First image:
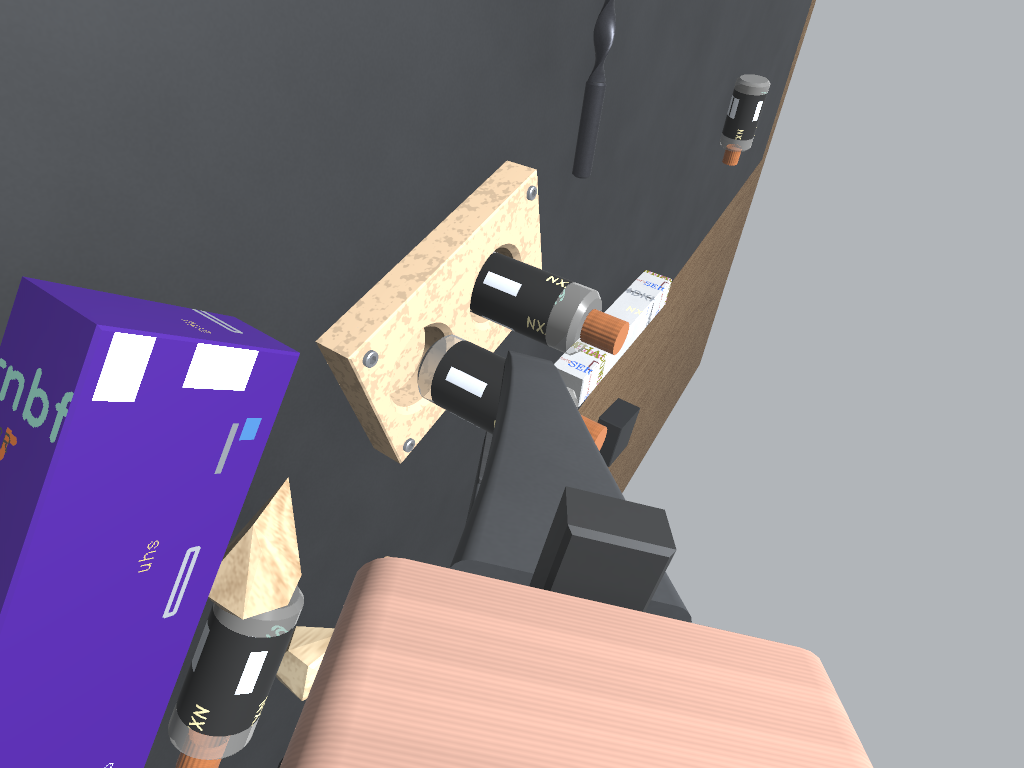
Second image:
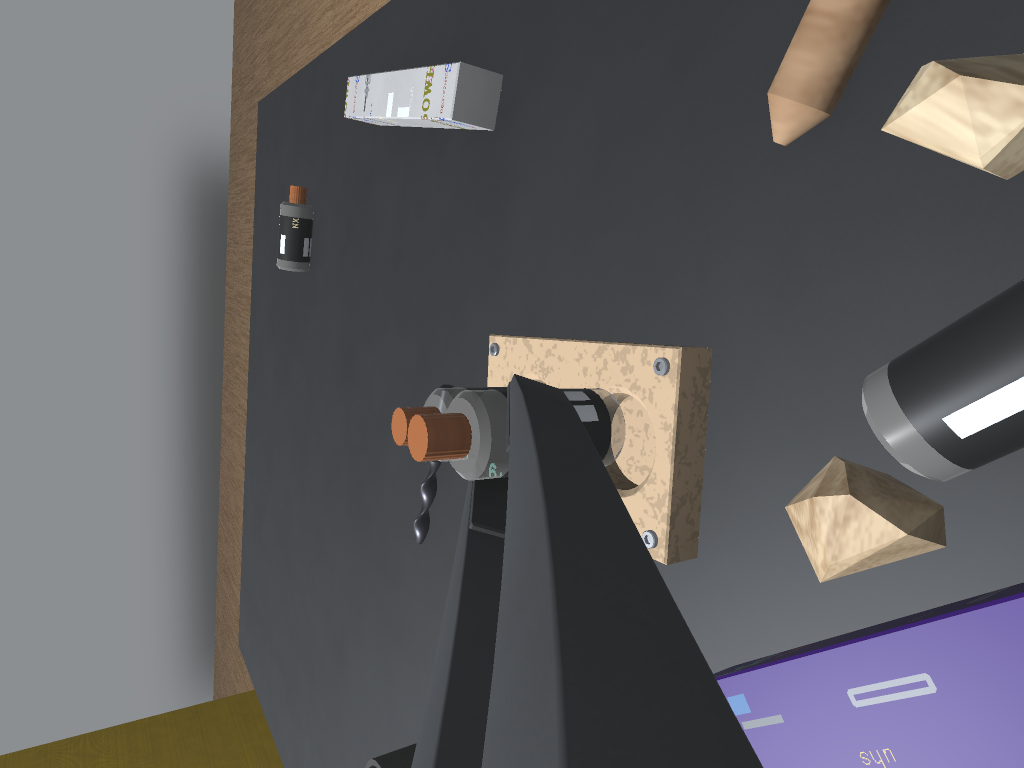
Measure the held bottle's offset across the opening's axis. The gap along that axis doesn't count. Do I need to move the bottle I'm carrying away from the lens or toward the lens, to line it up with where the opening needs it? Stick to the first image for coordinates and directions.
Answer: I need to move it toward the lens.

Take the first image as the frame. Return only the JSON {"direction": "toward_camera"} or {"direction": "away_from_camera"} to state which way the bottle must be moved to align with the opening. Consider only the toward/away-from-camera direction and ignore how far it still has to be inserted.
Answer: {"direction": "toward_camera"}

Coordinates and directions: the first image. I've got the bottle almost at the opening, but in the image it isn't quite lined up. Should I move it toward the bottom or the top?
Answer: bottom
